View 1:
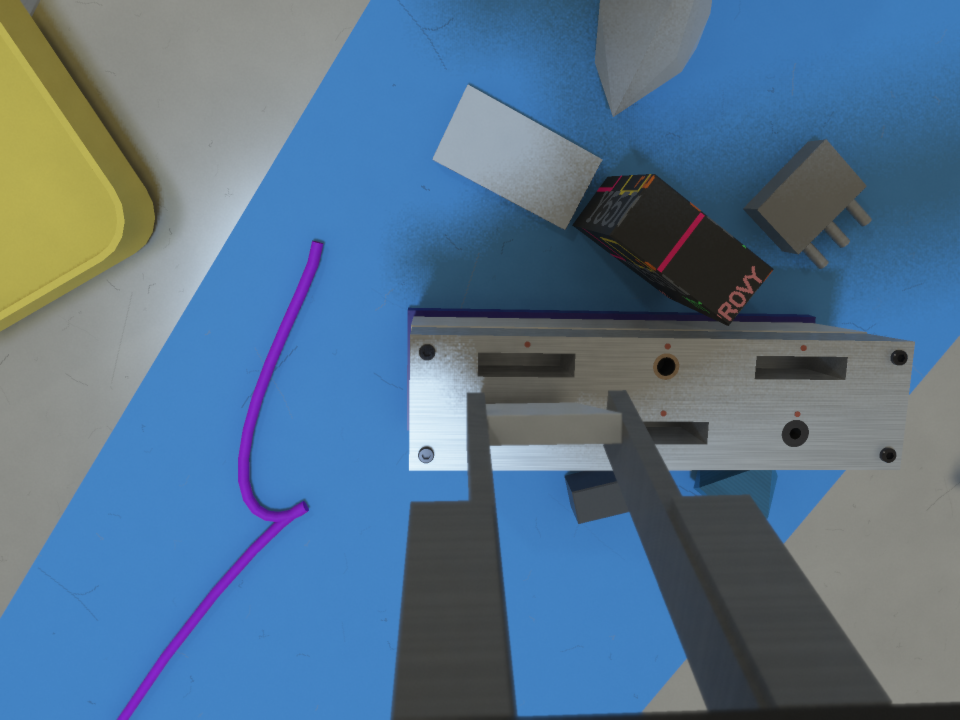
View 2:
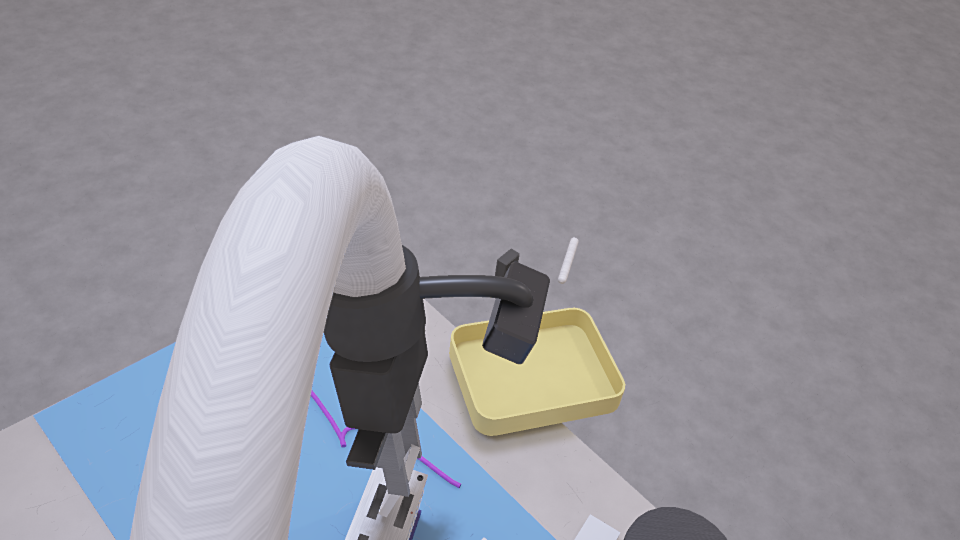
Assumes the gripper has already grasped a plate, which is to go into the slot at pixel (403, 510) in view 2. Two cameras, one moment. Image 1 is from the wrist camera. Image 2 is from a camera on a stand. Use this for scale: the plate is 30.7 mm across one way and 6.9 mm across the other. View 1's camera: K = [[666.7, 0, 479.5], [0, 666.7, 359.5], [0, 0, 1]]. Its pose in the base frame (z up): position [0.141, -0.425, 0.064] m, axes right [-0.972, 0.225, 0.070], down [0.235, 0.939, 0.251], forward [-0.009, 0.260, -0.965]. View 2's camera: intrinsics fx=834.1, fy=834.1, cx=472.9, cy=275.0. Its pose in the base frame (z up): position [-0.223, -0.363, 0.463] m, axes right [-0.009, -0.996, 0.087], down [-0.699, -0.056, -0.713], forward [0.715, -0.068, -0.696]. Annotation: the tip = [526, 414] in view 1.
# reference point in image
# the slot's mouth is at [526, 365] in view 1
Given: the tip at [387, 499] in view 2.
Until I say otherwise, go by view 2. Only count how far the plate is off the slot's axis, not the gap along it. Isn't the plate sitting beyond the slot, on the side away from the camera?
Yes
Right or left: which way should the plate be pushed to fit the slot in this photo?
It should be pushed to the right.
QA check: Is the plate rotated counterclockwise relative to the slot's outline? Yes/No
Yes
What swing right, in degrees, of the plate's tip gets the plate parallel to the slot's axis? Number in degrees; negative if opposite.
10
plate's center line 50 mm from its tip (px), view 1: [548, 426]
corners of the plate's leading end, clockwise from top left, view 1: [478, 403], [574, 402], [575, 424], [478, 425]
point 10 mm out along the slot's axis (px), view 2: [405, 504]
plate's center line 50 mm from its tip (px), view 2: [406, 468]
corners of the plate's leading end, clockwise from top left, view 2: [389, 481], [397, 485], [386, 517], [378, 514]
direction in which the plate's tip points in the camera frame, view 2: [-0.36, 0.65, 0.67]
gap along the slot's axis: 7.2 mm
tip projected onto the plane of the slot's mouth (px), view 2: [386, 503]
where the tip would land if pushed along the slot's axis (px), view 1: [523, 409]
